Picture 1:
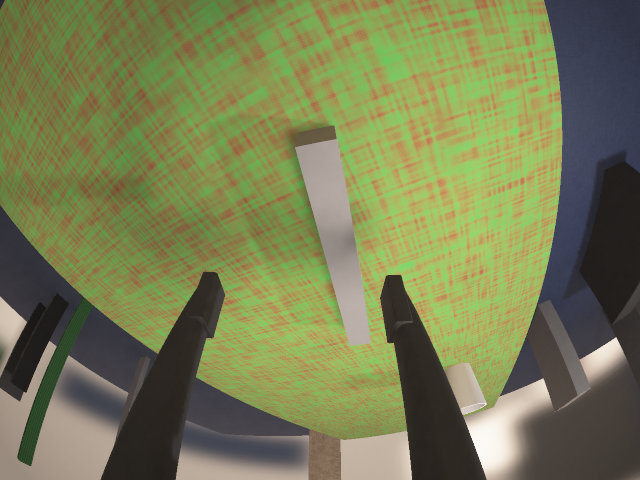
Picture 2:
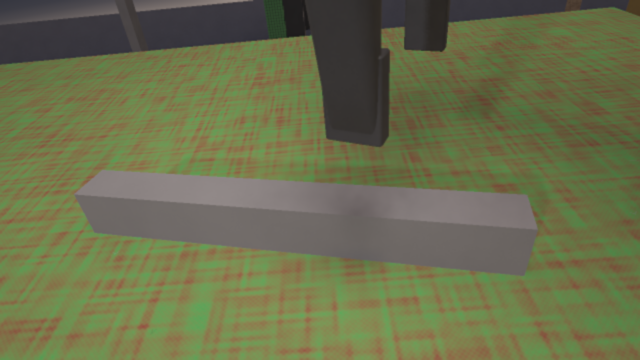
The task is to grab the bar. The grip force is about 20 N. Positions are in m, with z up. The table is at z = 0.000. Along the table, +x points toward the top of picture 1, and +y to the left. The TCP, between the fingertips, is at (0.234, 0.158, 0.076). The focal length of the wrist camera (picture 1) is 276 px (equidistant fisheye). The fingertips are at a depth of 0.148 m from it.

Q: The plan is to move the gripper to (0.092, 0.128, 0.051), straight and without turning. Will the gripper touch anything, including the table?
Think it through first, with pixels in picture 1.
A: Path of the gripper's tip: (300, 286) to (339, 357)
Height above the table: 0.076 m to 0.051 m
Nothing is in the way.
Answer: No
